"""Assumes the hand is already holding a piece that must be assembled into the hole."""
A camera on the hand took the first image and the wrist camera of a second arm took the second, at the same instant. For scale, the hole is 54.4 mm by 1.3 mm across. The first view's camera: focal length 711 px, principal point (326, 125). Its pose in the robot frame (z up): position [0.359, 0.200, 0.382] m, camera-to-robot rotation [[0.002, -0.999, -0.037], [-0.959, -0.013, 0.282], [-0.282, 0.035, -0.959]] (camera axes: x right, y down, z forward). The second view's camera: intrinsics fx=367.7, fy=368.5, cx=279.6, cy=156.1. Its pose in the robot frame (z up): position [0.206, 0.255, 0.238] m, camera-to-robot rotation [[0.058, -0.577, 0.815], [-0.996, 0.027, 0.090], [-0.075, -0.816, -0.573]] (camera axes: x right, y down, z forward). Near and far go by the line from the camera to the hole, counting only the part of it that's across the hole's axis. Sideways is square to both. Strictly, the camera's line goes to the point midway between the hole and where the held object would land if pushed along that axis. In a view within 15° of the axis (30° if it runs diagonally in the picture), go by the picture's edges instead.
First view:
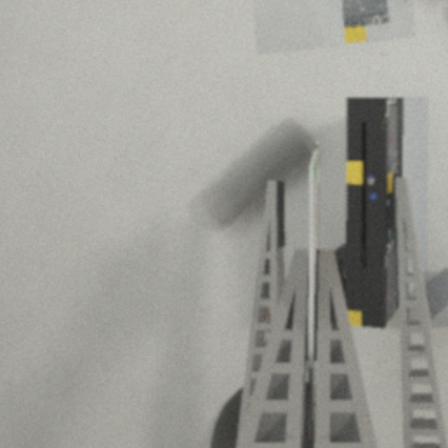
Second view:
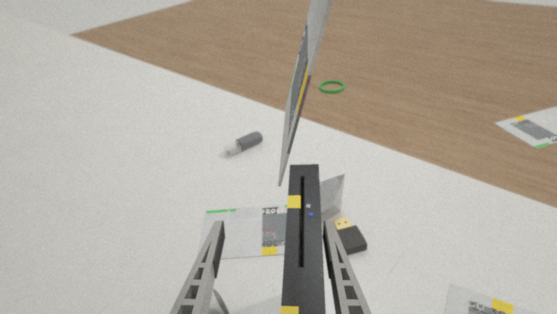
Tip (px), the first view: (317, 225)
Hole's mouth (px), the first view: (363, 196)
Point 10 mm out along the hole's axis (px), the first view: (356, 199)
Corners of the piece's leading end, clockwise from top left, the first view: (316, 145), (319, 145), (319, 305), (316, 305)
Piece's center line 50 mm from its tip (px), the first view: (314, 262)
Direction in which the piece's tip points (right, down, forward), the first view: [0.00, -0.04, 1.00]
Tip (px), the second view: (283, 138)
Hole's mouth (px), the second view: (301, 214)
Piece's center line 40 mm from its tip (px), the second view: (311, 28)
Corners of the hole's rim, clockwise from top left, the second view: (301, 177), (303, 177), (302, 263), (299, 263)
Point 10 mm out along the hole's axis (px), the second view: (300, 197)
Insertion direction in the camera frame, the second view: [0.07, 0.82, 0.57]
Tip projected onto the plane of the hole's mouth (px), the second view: (290, 221)
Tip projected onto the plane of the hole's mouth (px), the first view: (350, 206)
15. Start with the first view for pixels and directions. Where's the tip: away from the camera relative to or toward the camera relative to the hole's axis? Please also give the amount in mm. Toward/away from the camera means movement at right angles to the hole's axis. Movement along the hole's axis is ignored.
Away, 6.2 mm
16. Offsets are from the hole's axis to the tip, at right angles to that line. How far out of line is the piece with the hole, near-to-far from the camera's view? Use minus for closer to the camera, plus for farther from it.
+6.2 mm
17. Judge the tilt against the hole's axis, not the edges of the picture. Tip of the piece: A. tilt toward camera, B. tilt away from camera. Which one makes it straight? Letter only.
A
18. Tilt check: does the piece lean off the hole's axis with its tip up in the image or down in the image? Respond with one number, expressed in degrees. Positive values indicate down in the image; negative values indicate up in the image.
-8
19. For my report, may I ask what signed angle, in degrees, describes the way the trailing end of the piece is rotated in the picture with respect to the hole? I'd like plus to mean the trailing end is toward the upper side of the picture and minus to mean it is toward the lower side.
-8°
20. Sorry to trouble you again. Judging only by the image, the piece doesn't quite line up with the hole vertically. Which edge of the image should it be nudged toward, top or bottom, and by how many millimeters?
Top, 1.1 mm
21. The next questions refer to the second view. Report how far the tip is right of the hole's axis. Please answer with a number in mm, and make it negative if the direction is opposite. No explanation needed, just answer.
-5.0
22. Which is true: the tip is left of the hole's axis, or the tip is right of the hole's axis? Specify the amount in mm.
Left, 5.0 mm
